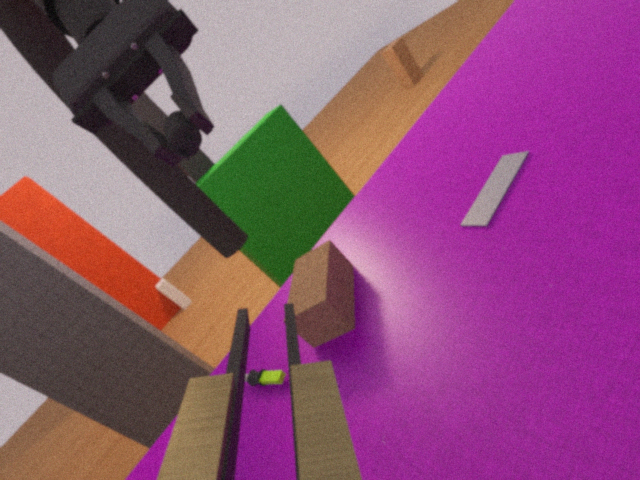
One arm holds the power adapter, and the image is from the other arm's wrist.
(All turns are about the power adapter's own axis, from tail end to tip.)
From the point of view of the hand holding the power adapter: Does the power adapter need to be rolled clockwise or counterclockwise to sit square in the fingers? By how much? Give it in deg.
Counterclockwise, 19°
